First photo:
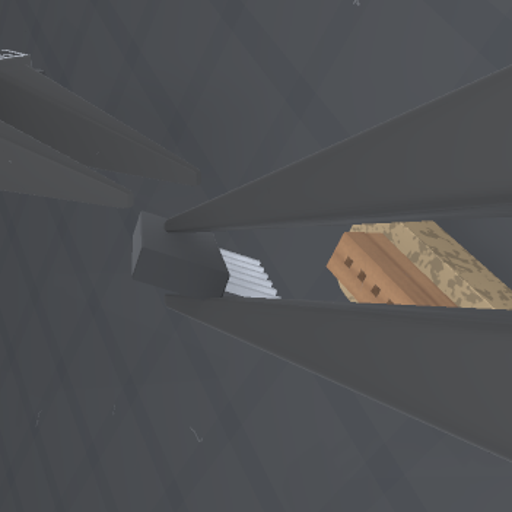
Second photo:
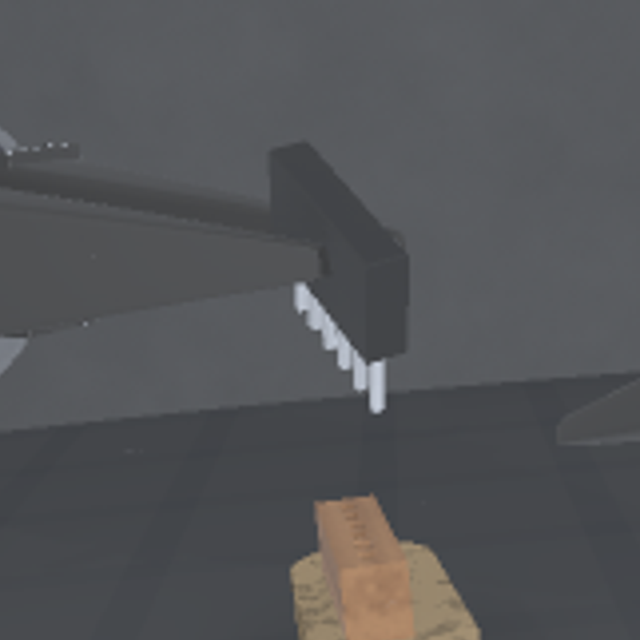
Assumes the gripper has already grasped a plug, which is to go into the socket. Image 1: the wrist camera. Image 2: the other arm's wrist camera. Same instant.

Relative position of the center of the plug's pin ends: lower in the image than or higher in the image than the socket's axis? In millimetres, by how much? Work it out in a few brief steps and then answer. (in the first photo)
Leading end at (268, 282), socket at (381, 298)
Gap along the axis ≈ 28.1 mm
Pushed straight in, it lands at (369, 280)
Its miss has a component of 18.3 px toward the top of the picture
Scale that way ≈ 4.65 px/mm
Offset = 18.3 / 4.65 = 3.9 mm
Final answer: Higher, 3.9 mm
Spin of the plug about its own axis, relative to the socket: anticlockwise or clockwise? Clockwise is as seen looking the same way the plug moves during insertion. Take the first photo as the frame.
Anticlockwise
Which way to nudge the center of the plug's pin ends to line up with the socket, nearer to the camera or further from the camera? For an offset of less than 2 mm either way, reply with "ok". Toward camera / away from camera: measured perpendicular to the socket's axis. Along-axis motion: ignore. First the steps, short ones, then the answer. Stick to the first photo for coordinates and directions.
The first photo: leading end at (268, 282), socket at (381, 298)
The second photo: leading end at (337, 355), socket at (357, 529)
Let g be the gap along the axis, d the offset away from the first photo's camera, and s the offset downward in the first photo
s ≈ -3.9 mm
In the first photo it looks 21.5 mm out along the axis: 0.68 g + 0.73 d + 0.01 s = 21.5
In the second photo it looks 25.3 mm out along the axis: 0.95 g - 0.21 d + 0.21 s = 25.3
Solving: g = 28.2 mm, d = 3.2 mm
Final answer: Nearer
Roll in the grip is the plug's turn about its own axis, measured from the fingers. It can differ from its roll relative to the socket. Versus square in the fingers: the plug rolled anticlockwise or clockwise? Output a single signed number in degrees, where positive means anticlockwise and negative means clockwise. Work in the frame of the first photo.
-16
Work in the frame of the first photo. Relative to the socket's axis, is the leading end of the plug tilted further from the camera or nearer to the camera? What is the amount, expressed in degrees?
Nearer, 24 degrees
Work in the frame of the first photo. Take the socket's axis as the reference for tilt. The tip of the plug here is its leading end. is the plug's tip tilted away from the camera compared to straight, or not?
no
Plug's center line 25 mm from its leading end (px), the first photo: (147, 244)
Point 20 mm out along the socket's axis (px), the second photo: (344, 402)
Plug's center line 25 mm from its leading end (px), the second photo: (335, 212)
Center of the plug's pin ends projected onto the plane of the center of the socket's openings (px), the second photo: (356, 540)
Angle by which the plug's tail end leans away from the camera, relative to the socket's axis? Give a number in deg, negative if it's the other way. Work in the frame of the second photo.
-29
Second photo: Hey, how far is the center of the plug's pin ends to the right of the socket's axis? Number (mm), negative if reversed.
-0.4
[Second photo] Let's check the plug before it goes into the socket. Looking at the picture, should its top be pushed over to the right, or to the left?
Left
